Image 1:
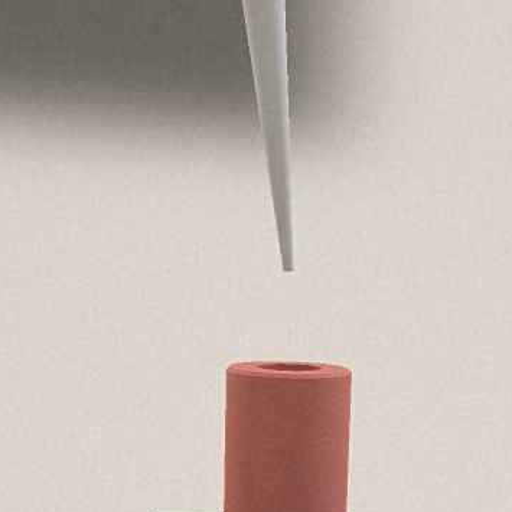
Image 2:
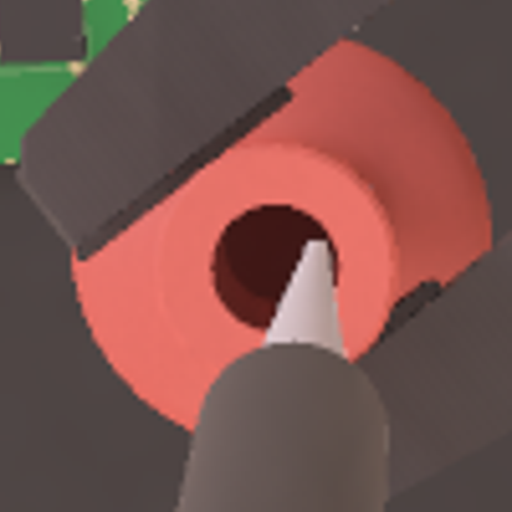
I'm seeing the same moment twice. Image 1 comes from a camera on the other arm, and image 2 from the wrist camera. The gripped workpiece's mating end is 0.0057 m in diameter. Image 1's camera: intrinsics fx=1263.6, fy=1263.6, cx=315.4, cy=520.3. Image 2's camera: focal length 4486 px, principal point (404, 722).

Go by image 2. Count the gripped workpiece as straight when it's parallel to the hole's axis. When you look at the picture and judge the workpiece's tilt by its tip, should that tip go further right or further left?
The tip should go further left.
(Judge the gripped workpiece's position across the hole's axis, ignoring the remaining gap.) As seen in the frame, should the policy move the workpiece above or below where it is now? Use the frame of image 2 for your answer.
Below
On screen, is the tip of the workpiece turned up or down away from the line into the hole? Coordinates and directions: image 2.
up
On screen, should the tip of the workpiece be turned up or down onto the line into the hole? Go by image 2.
down
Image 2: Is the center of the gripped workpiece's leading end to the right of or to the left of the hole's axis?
Right
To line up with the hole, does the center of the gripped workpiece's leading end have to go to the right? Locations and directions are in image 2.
No
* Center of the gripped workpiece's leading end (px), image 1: (288, 271)
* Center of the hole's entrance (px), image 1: (289, 367)
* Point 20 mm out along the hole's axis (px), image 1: (294, 177)
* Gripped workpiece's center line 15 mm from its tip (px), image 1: (275, 125)
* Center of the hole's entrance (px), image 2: (275, 268)
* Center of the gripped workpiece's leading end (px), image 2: (317, 249)
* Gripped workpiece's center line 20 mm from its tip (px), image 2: (306, 334)
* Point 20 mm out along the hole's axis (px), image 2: (271, 283)
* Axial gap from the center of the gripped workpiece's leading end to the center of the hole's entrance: 10.4 mm
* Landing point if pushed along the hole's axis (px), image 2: (317, 243)
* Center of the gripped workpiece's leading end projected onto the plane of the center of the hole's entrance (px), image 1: (285, 369)
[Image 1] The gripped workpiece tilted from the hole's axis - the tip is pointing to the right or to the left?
Right
